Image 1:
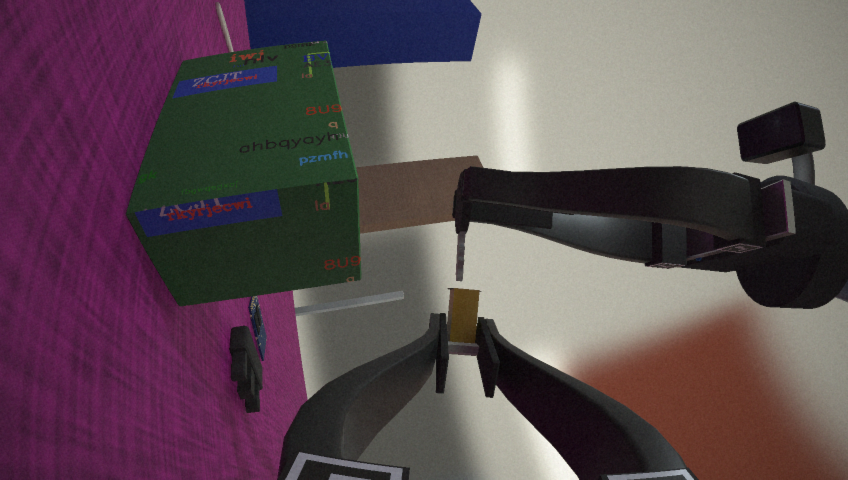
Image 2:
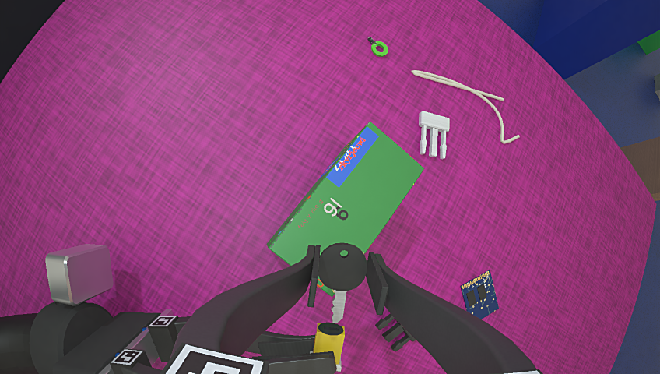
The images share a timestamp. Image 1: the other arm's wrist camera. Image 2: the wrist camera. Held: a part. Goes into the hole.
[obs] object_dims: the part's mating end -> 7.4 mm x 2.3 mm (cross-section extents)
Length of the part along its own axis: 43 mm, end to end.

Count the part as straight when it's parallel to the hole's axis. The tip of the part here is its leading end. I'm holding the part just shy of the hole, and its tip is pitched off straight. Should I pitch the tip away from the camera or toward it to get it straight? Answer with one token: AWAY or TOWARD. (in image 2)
AWAY

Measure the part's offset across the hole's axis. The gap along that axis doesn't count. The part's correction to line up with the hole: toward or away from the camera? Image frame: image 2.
Toward

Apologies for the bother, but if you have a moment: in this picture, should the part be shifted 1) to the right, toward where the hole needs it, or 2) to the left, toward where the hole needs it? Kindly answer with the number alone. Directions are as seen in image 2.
2

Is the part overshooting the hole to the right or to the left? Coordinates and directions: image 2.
right

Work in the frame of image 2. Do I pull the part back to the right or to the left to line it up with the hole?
left

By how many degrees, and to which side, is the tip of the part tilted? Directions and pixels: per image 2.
2° to the right

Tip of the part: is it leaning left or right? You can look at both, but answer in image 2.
Right.

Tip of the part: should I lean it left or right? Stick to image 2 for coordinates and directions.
Left.
